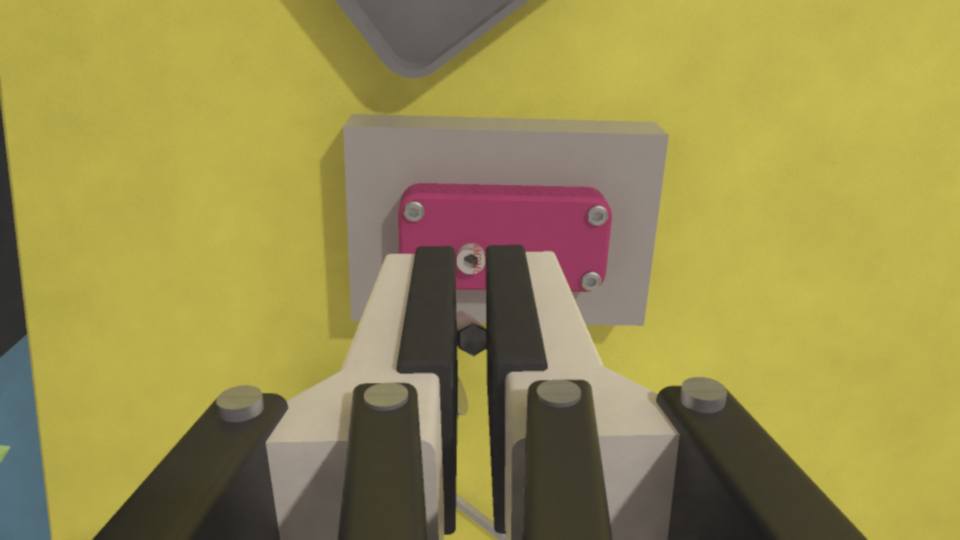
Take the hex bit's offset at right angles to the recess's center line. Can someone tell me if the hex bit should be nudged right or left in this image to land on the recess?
It should be nudged right.
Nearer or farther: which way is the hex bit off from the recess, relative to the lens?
Nearer
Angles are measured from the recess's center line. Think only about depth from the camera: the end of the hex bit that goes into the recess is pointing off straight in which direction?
Away from the camera
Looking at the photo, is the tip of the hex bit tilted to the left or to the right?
To the left.
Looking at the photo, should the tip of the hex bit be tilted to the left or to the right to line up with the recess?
To the right.
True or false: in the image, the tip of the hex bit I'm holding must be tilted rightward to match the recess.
True
